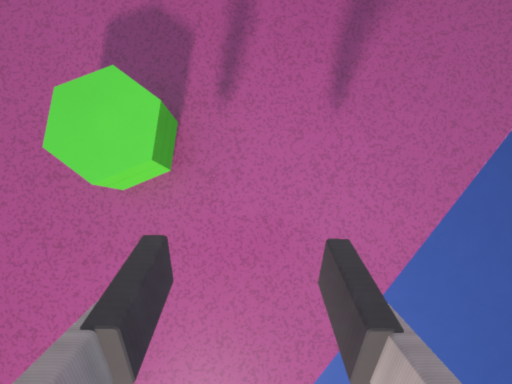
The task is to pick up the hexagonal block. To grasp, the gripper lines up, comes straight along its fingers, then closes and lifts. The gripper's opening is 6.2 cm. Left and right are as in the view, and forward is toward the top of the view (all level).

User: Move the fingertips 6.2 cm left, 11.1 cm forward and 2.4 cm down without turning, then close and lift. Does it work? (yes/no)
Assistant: no

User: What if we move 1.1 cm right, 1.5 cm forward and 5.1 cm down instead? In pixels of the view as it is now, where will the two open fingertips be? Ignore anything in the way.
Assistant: (215, 219) and (313, 221)

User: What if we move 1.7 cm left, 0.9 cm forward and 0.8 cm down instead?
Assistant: (139, 235) and (279, 238)

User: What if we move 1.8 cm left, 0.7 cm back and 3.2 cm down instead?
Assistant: (155, 262) and (270, 264)
